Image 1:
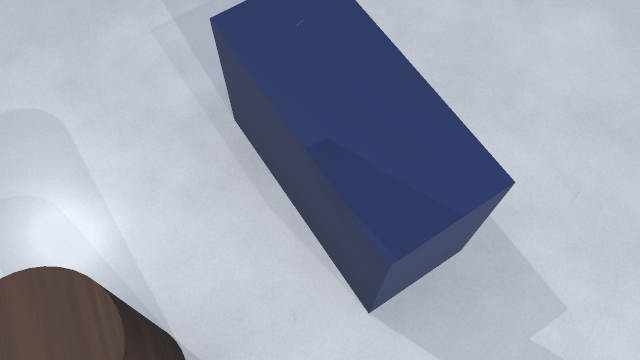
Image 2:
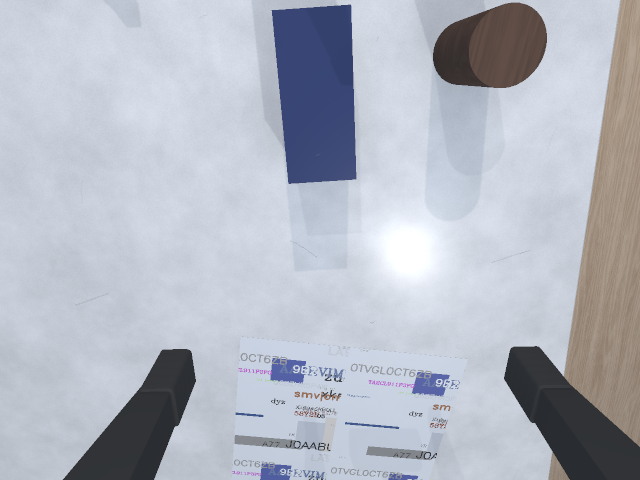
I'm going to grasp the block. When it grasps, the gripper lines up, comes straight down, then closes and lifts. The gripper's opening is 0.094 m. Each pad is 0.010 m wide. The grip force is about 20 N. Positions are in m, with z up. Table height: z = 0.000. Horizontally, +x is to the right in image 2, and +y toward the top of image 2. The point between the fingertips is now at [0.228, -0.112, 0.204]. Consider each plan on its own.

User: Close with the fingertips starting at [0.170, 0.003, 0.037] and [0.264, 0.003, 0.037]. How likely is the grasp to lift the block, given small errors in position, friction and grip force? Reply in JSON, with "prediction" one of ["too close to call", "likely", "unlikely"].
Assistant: {"prediction": "too close to call"}

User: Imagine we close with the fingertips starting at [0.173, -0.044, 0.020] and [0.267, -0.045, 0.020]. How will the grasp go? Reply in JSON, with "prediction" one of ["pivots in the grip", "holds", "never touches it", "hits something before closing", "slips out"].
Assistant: {"prediction": "holds"}

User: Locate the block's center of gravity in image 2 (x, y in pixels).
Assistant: [317, 98]

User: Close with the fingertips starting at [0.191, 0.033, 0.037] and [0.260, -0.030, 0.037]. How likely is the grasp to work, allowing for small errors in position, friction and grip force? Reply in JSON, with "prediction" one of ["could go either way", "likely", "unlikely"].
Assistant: {"prediction": "unlikely"}

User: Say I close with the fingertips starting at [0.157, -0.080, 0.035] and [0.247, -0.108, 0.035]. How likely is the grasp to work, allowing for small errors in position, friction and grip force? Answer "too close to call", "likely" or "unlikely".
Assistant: unlikely

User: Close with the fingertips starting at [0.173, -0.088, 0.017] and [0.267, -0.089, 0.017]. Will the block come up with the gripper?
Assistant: Yes

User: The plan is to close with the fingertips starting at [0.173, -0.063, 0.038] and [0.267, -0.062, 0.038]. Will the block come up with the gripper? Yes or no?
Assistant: Yes

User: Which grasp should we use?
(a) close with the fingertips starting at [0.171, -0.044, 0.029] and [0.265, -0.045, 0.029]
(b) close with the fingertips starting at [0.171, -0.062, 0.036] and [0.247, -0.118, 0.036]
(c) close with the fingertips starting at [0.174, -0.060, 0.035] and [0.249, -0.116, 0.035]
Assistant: (a)

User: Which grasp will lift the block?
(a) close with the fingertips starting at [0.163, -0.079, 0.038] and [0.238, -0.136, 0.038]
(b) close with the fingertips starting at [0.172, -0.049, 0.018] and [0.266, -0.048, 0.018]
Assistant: (b)

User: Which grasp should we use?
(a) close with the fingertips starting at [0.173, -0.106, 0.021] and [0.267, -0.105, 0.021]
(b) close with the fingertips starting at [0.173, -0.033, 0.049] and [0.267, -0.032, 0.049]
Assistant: (b)
